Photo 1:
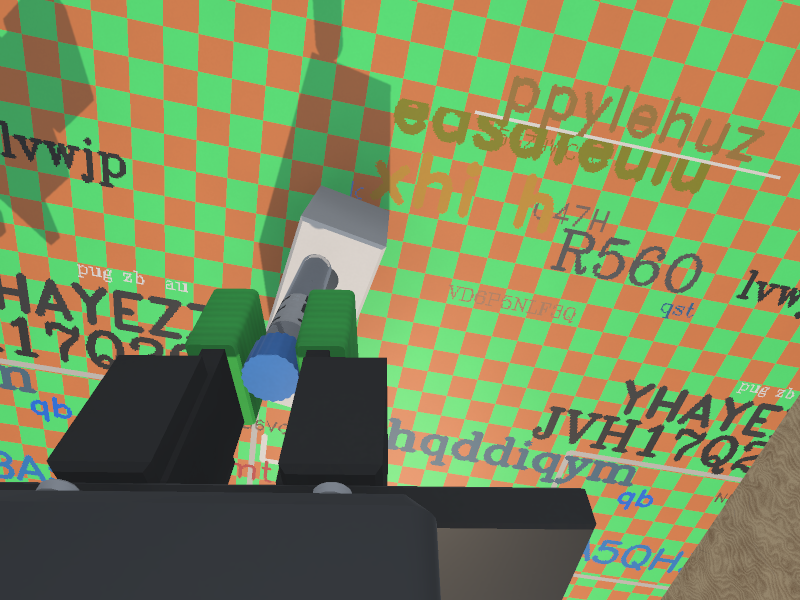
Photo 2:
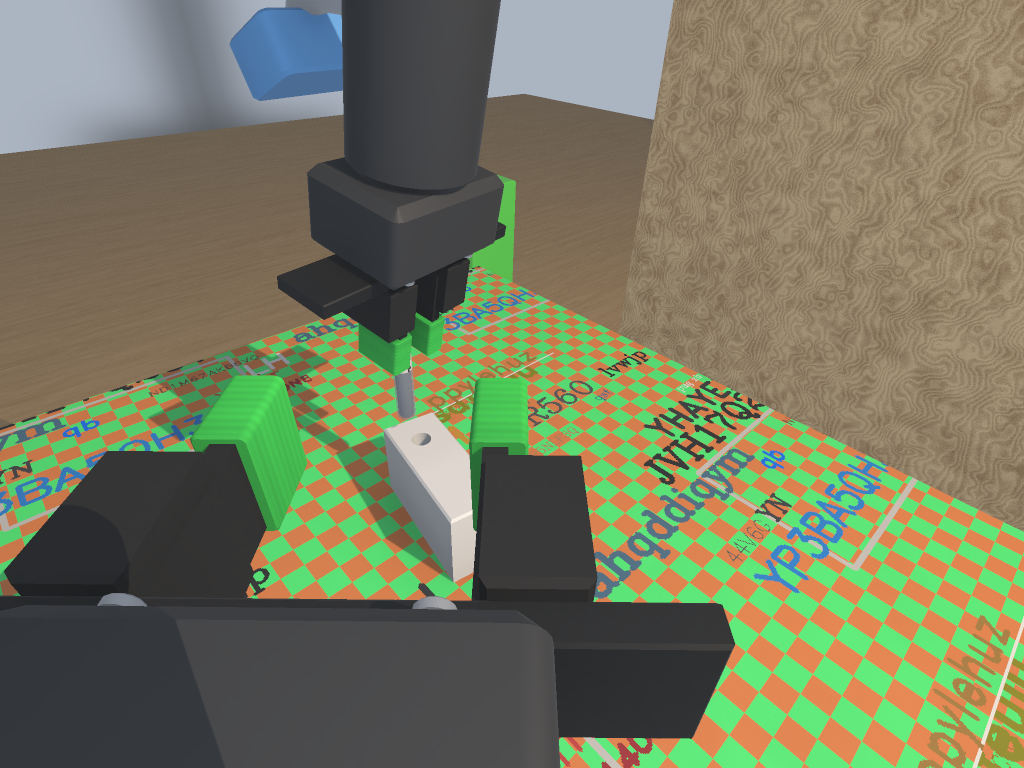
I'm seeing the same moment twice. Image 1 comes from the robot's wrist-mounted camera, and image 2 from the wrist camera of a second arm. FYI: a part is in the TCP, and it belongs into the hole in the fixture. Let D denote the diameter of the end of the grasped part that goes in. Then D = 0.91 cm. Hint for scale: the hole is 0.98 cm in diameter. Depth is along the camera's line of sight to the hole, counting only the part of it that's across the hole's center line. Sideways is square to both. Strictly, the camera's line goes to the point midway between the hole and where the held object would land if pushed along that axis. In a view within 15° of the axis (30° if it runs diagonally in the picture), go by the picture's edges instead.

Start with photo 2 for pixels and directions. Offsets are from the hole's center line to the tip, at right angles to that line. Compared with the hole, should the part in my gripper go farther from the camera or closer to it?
It should go closer to the camera.
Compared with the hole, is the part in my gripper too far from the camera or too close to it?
It's too far from the camera.
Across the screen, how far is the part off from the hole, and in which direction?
6 mm to the left
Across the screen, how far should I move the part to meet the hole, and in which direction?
6 mm to the right
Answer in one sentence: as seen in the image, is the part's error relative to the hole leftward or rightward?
Its error is leftward.
